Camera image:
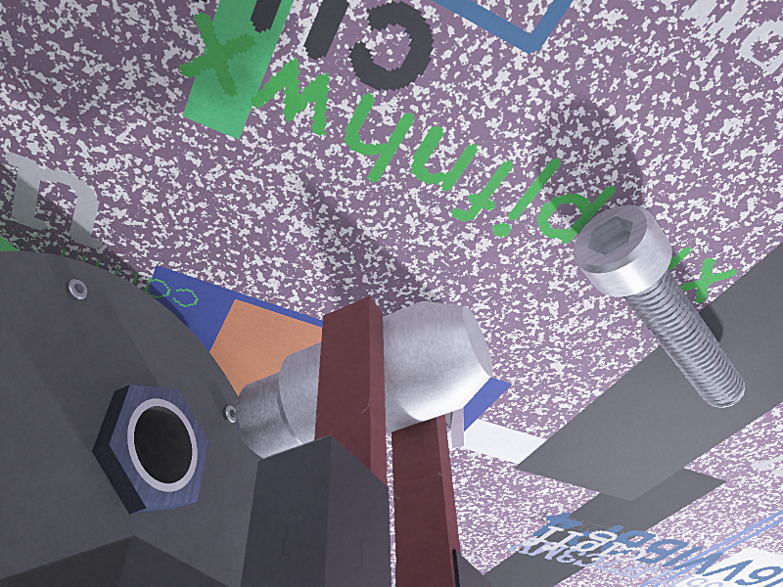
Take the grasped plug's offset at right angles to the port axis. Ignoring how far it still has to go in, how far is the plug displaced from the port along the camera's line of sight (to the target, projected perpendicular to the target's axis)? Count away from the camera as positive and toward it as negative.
+4.3 mm
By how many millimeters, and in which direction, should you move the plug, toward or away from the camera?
4.3 mm toward the camera
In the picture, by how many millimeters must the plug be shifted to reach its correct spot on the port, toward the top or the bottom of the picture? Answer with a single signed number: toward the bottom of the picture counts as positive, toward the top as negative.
-2.5 mm
